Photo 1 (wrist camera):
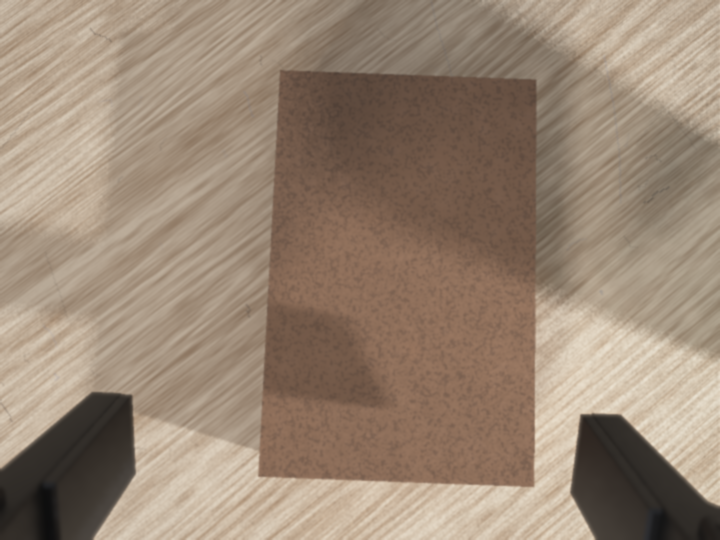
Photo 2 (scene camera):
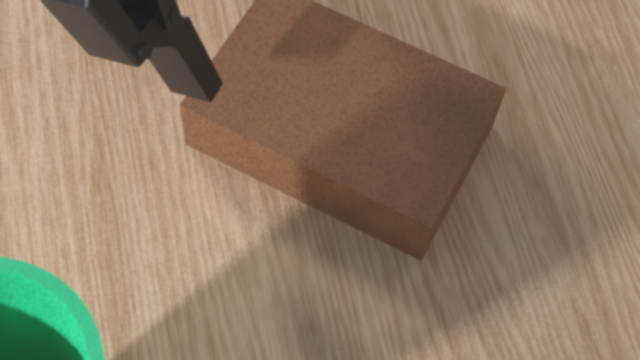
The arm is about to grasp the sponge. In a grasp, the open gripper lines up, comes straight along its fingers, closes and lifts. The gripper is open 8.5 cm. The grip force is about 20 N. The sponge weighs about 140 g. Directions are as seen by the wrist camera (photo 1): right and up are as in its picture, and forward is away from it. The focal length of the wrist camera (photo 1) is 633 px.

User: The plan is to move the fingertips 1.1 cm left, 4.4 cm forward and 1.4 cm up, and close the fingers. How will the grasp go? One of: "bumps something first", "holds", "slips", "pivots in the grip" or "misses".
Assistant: bumps something first
